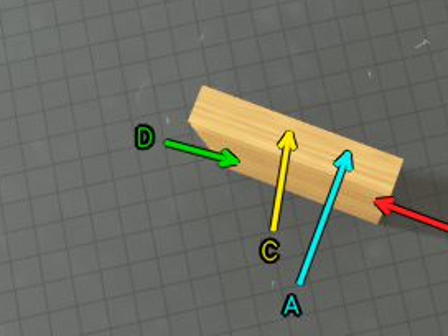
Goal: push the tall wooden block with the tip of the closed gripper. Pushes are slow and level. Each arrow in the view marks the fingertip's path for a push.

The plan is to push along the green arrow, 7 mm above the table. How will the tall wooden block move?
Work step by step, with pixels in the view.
The push goes from [166, 142] to [235, 161].
In the view, it goes mostly right.
The center of mass is at [300, 163]. Projected to the push's height, it's at [304, 179].
The push's line passes through the center of mass.
Pushing right, through the center of mass, slides it with almost no turn.
Answer: It slides along with almost no turn.
